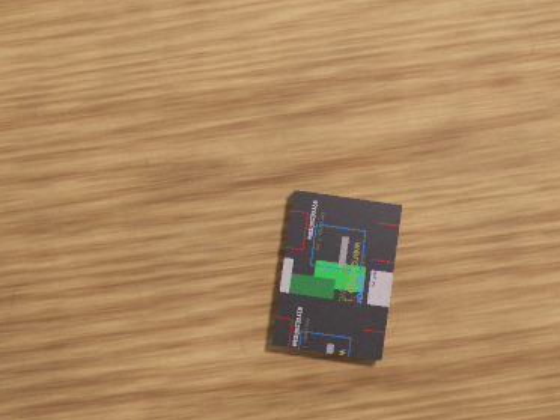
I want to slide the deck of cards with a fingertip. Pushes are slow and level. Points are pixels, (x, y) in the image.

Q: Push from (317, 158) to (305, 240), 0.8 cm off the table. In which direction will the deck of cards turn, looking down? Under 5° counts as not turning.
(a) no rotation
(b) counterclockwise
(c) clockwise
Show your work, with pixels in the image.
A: In the image, it goes mostly down.
The center of mass is at (337, 273).
The push's line passes left of the center of mass.
Pushing down, left of the center of mass, turns it counterclockwise.
Answer: b
